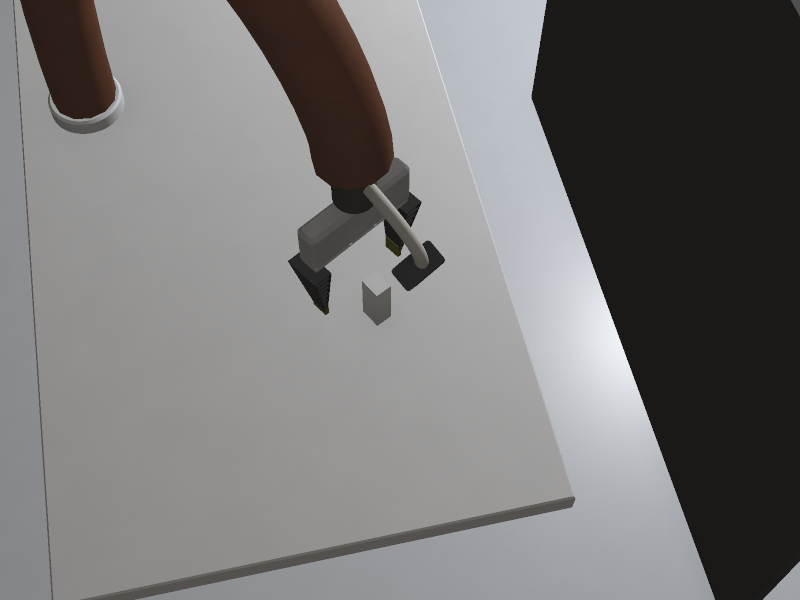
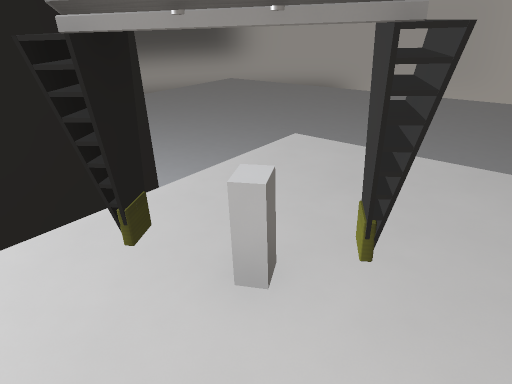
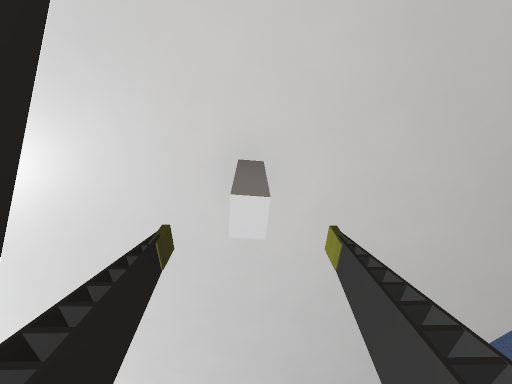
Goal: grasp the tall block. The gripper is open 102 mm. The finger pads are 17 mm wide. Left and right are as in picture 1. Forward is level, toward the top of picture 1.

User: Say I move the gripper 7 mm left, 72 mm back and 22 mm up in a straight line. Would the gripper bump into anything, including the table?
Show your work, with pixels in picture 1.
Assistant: Path of the gripper's tip: (357, 278) to (349, 326)
Height above the table: 41 mm to 63 mm
After 57 mm, a finger hits the tall block at (381, 276).
Answer: Yes
